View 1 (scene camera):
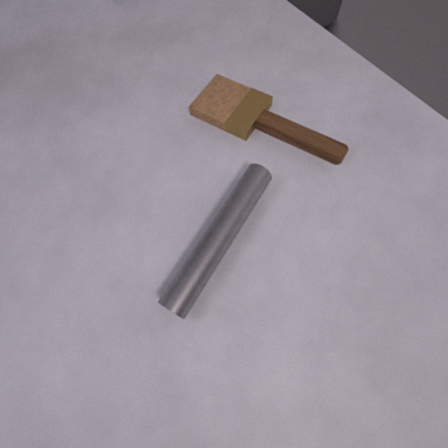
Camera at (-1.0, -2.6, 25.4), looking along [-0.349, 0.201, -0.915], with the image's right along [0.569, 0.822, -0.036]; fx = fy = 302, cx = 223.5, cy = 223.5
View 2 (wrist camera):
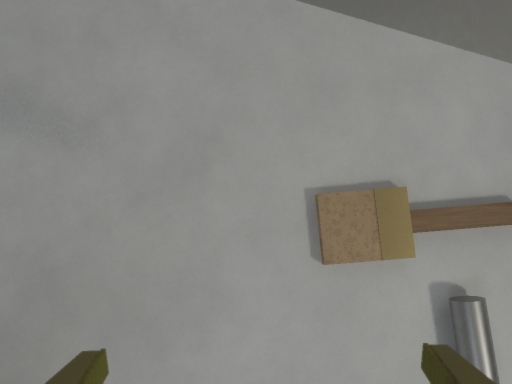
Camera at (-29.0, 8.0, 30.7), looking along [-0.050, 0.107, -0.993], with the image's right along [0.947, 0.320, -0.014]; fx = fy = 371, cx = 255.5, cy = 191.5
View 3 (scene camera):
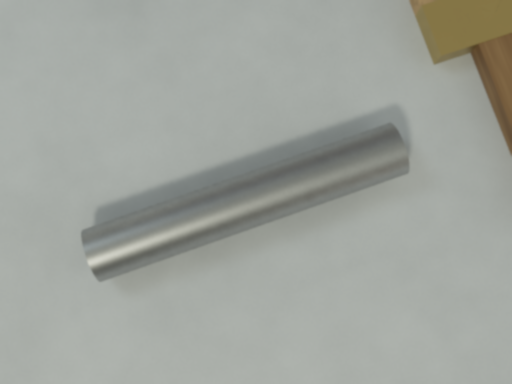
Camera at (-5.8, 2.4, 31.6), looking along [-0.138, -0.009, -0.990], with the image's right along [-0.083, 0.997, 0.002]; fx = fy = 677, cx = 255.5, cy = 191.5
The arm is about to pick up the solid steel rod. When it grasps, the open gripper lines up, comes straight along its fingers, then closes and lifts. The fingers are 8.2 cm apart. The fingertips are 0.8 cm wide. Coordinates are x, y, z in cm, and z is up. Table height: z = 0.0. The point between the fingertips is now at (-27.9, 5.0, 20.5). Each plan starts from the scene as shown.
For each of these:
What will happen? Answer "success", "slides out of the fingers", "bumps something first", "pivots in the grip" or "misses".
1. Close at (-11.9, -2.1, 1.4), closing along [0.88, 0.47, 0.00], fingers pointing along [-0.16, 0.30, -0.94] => bumps something first
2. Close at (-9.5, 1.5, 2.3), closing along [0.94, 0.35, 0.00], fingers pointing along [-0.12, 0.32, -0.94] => slides out of the fingers
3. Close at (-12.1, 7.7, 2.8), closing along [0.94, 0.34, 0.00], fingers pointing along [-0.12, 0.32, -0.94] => misses
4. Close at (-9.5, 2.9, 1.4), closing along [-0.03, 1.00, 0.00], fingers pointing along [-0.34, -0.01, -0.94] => bumps something first
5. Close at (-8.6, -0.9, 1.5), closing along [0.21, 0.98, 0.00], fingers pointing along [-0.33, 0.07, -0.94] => slides out of the fingers
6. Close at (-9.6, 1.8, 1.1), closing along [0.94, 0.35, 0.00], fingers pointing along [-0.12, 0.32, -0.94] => success
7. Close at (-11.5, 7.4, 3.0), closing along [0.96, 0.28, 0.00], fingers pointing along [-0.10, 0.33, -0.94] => misses
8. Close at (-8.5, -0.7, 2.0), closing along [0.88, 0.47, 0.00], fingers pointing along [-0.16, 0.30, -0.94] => slides out of the fingers
